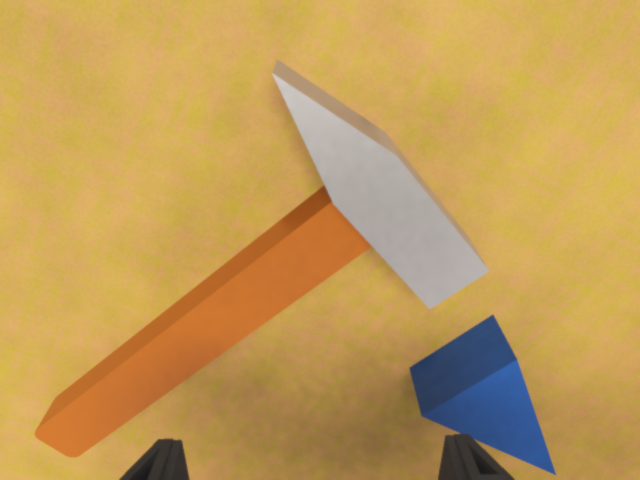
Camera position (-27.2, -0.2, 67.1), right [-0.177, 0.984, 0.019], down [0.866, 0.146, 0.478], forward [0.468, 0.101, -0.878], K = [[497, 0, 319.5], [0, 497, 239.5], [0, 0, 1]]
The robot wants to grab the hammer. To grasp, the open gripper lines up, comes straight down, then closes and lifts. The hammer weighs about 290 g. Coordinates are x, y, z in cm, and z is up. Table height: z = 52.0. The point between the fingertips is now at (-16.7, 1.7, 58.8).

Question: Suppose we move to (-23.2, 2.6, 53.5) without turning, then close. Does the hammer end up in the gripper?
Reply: Yes.

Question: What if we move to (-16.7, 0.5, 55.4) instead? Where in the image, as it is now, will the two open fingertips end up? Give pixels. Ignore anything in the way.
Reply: (171, 358) and (377, 355)

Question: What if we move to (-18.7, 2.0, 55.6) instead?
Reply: (225, 316) and (444, 314)

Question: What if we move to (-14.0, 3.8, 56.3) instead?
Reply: (264, 454) and (460, 451)

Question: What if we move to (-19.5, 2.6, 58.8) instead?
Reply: (235, 382) and (516, 378)

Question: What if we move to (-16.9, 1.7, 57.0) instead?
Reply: (201, 399) and (427, 395)
